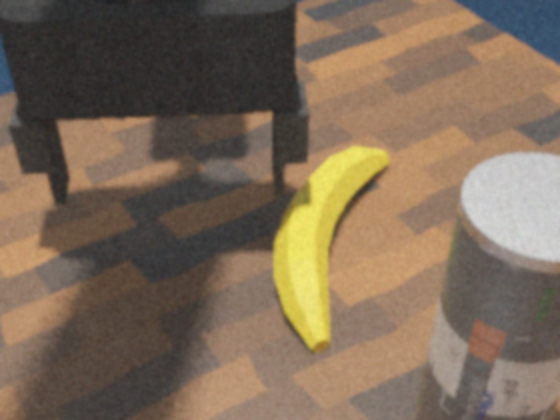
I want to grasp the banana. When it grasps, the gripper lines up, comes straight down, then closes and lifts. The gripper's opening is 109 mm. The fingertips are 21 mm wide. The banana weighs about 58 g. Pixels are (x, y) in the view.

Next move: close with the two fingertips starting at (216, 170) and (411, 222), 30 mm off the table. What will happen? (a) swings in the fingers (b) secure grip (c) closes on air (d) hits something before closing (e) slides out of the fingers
c
